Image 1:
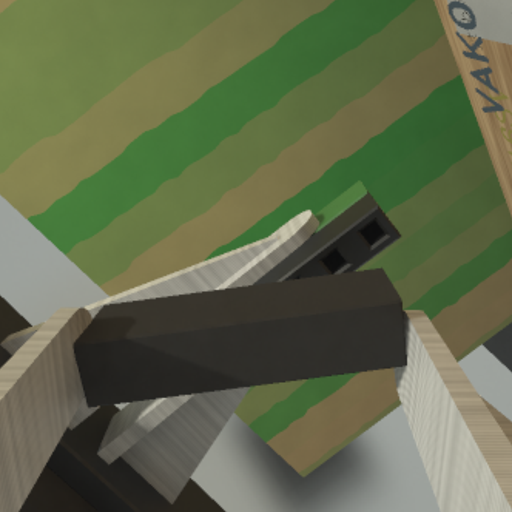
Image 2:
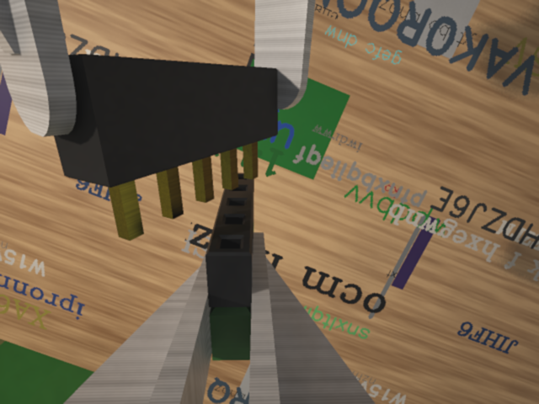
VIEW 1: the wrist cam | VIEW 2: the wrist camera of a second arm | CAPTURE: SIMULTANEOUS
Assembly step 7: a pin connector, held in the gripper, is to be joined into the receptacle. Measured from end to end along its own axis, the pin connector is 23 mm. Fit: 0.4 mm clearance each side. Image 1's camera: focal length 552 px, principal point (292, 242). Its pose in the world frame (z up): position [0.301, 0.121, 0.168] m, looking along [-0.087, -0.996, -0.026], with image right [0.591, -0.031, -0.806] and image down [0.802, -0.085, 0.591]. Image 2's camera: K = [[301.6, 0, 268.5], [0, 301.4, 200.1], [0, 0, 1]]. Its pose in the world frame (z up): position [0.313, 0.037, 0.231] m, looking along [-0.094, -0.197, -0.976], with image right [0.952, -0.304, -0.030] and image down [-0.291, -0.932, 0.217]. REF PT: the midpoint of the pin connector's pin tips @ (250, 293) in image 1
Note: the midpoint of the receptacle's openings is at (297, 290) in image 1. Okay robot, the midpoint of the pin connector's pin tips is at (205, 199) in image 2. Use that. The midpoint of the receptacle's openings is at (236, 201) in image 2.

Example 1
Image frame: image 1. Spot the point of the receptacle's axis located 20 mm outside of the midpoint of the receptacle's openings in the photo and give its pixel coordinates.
(301, 346)
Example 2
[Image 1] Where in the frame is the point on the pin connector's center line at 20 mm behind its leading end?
(243, 345)
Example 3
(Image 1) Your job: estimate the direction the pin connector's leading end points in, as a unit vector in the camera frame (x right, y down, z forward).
[-0.02, -0.25, 0.97]
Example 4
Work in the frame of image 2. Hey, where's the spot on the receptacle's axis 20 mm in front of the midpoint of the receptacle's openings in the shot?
(234, 100)
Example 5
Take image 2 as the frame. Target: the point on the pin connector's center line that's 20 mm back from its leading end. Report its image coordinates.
(194, 84)
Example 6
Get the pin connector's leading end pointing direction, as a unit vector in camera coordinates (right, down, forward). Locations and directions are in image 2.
[0.01, 0.93, 0.36]
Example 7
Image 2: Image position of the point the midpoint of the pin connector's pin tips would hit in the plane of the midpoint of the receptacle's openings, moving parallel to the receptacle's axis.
(206, 213)
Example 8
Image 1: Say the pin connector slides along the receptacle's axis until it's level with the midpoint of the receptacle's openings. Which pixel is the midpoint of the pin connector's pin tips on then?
(251, 287)
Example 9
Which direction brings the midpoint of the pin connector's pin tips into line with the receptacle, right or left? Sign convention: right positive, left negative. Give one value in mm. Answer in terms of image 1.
+7.8
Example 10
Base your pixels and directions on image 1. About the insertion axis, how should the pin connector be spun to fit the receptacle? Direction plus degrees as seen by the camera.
CCW 31°
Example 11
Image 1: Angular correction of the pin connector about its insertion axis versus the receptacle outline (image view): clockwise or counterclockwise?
counterclockwise
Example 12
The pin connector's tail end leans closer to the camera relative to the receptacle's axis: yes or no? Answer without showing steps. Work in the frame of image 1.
yes
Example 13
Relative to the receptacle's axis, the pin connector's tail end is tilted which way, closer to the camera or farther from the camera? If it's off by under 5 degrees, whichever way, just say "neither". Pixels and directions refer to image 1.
neither
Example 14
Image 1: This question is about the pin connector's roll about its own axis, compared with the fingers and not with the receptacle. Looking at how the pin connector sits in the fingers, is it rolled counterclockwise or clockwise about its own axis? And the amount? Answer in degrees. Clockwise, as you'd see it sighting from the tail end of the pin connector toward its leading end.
counterclockwise, 9 degrees
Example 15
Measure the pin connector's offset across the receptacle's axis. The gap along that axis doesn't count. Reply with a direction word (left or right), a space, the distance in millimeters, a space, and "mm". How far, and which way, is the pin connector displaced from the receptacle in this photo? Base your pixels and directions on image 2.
left 6.1 mm
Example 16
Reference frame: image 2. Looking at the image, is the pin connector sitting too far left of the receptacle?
Yes
